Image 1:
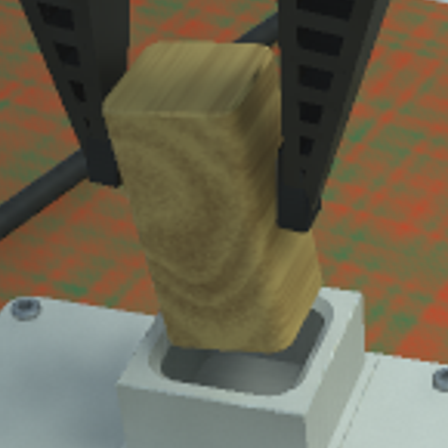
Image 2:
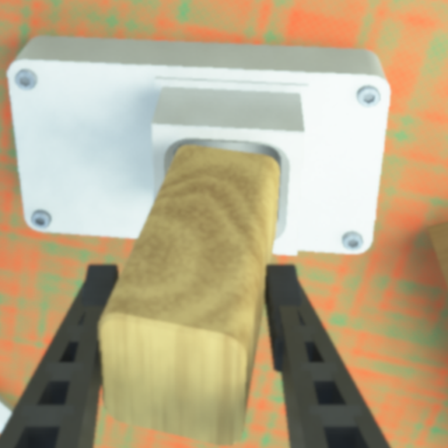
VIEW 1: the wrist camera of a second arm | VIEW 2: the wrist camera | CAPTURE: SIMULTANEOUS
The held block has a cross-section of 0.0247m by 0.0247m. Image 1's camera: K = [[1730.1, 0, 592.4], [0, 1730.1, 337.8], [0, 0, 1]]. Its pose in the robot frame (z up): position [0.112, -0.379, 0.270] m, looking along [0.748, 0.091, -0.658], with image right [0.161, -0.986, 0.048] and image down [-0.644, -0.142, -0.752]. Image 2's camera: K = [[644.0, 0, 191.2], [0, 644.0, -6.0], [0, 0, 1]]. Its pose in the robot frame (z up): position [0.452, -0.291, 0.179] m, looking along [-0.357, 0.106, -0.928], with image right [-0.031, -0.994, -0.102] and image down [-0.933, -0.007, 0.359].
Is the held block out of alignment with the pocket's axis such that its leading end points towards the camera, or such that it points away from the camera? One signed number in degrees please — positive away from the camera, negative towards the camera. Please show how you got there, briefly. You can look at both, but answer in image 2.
If it were straight, the held block would be seen about 38° from end-on
It's seen about 38° from end-on
Its tail end leans 38 - 38 = 0°
=> 0
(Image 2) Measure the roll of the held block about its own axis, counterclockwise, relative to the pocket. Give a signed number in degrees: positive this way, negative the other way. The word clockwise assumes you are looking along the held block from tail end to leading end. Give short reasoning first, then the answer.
Across its leading end, its midline runs from (178, 185) to (275, 199)
Matched to the pocket, that would run from (178, 185) to (275, 199)
So it's rolled about 0°
=> 0
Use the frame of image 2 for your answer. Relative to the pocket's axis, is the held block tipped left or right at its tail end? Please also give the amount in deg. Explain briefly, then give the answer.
Leading end at (226, 192)
50 mm back along its center line: (172, 374)
If it were straight, that would be at (210, 385)
The difference has a component of 39.2 px left
At about 6.0 px/mm, that's 39.2 / 6.0 = 6.5 mm
Its tail end leans asin(6.5 / 50) = 7° that way, so its leading end points right
=> 7° left
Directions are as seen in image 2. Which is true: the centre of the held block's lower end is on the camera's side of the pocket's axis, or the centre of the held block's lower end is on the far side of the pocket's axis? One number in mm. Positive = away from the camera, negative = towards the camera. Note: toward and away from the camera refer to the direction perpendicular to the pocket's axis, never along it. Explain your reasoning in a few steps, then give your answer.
Image 2: leading end at (226, 192), pocket at (225, 192)
Image 1: leading end at (247, 312), pocket at (242, 335)
Let g be the gap along the axis, d the offset away from image 2's camera, and s the offset to the right in image 2
s ≈ 0.1 mm
In image 2 it looks -0.1 mm out along the axis: 0.62 g + 0.79 d = -0.1
In image 1 it looks 4.4 mm out along the axis: 0.76 g - 0.58 d - 0.29 s = 4.4
Solving: g = 3.6 mm, d = -2.9 mm
=> -2.9
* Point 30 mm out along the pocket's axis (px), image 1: (228, 210)
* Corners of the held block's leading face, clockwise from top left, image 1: (212, 272), (324, 279), (285, 354), (167, 346)
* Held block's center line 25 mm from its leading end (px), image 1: (220, 203)
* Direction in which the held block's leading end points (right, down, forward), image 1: [0.08, 0.78, 0.62]
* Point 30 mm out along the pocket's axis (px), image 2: (218, 288)
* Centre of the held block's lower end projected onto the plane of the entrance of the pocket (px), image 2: (227, 182)
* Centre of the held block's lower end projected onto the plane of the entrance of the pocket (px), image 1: (249, 326)
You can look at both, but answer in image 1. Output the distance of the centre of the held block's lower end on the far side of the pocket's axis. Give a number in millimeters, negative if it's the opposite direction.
2.6
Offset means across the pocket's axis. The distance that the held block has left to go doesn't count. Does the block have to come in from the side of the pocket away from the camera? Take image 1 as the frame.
Yes
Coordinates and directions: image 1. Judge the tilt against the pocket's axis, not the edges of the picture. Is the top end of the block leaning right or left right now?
Left
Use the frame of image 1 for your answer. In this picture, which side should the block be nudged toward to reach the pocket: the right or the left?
It should be nudged toward the left.
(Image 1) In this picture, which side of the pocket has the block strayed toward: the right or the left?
It has strayed toward the right.
